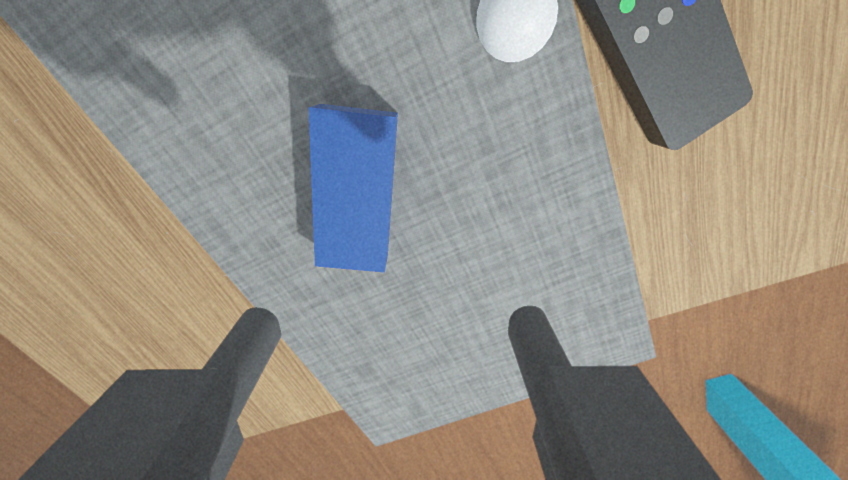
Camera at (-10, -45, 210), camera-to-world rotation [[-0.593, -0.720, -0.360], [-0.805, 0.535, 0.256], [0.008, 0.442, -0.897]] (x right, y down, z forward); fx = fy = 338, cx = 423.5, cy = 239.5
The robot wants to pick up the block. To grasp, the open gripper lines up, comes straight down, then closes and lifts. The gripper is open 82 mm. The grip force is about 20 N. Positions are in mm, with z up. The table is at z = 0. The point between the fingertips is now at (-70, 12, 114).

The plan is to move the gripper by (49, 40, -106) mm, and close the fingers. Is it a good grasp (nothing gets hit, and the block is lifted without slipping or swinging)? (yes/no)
no

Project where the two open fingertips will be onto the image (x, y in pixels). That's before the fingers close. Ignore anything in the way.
(239, 191) and (372, 190)

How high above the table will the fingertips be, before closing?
8 mm

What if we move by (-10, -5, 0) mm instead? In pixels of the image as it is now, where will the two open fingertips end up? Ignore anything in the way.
(309, 336) and (533, 335)

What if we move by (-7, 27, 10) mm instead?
(232, 393) and (459, 391)

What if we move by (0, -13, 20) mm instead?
(286, 350) and (563, 348)

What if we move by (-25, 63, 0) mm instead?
(222, 431) and (411, 429)

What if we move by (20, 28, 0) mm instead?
(185, 328) and (413, 327)

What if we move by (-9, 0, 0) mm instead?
(298, 342) and (520, 340)

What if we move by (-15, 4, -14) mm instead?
(311, 330) and (509, 329)
